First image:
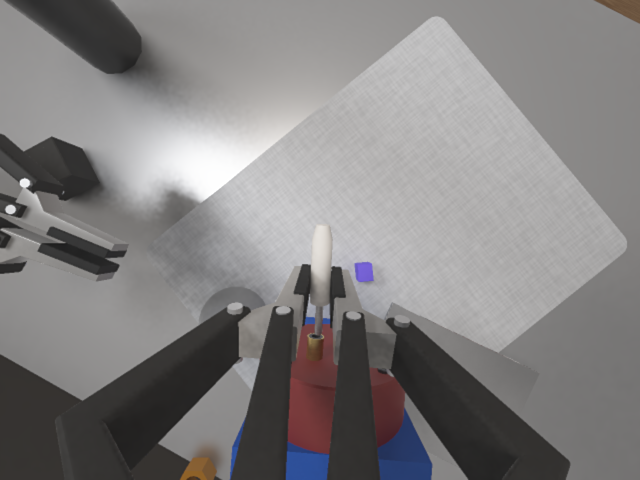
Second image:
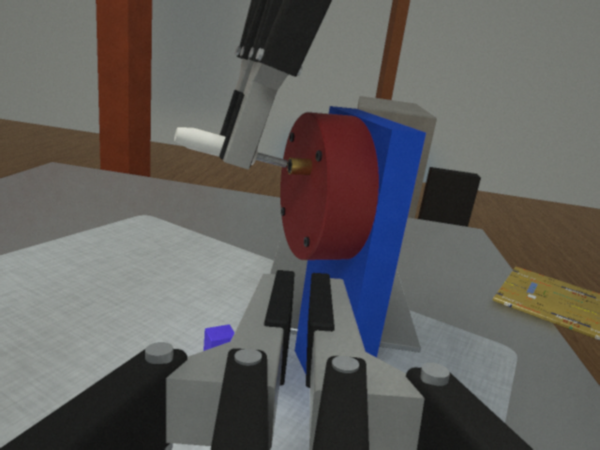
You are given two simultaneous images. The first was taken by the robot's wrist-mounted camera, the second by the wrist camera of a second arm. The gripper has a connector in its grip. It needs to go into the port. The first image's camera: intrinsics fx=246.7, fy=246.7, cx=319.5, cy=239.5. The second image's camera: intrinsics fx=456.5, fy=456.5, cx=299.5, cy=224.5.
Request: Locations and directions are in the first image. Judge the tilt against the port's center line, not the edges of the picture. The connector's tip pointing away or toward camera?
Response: away
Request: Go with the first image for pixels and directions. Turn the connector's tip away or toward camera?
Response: toward
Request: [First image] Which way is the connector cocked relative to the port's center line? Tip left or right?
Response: Right
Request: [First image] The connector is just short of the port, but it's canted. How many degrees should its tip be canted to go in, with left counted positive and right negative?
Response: +2°
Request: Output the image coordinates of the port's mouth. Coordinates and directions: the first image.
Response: [315, 336]
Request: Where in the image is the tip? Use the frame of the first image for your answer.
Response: [318, 334]
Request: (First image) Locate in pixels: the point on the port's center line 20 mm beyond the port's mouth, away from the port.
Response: [318, 297]
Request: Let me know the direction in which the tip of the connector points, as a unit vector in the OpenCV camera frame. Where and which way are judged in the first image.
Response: [-0.04, 0.98, 0.20]
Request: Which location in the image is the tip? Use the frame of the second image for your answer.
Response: [286, 164]
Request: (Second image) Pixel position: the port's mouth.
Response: [289, 166]
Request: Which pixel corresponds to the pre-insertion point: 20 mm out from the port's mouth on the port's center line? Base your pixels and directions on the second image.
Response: [251, 164]
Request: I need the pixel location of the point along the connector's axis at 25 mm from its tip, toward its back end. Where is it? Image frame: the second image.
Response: [241, 151]
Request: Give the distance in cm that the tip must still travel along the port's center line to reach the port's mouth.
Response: 0.1 cm
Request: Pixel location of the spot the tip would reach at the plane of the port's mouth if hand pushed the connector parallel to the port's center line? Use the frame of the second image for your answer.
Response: [289, 164]
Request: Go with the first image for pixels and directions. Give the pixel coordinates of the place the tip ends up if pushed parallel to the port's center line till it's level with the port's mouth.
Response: [318, 336]
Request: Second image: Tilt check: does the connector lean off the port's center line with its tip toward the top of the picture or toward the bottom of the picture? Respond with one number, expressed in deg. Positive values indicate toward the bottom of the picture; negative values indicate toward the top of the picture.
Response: +11
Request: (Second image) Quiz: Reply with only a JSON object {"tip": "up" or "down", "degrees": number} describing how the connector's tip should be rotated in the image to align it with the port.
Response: {"tip": "up", "degrees": 11}
